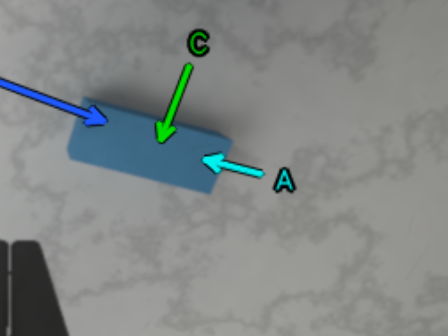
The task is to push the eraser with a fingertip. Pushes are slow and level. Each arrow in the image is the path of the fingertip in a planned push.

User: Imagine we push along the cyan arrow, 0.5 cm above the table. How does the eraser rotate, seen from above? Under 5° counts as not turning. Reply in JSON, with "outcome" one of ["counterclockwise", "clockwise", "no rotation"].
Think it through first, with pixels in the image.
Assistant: The push goes from (260, 173) to (206, 159).
In the image, it goes mostly left.
The center of mass is at (146, 145).
The push's line passes through the center of mass.
Pushing left, through the center of mass, slides it with almost no turn.
Answer: {"outcome": "no rotation"}
